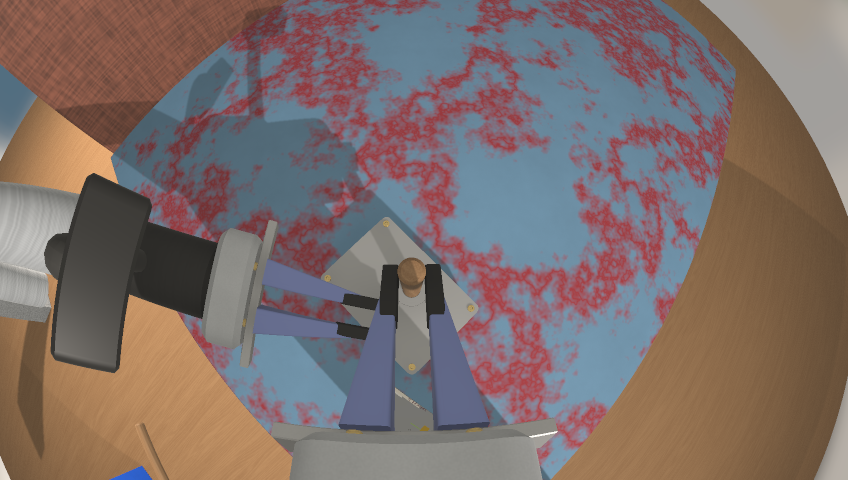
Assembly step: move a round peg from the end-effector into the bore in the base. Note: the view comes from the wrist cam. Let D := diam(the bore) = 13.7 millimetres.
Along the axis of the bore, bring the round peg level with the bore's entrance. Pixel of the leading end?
(411, 288)

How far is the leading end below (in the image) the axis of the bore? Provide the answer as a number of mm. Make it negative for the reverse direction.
0

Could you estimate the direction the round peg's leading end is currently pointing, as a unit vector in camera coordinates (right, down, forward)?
[-0.04, 0.24, 0.97]

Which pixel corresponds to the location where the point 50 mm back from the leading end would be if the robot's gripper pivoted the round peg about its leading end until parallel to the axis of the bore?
(411, 280)

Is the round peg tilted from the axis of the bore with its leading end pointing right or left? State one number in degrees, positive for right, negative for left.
0

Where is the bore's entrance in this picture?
(411, 288)

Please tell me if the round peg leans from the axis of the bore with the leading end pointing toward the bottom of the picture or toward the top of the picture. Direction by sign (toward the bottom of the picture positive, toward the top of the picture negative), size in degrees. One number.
0

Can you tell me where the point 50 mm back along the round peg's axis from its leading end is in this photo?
(411, 280)

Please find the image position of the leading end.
(411, 288)

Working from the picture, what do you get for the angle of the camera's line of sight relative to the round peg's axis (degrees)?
5°
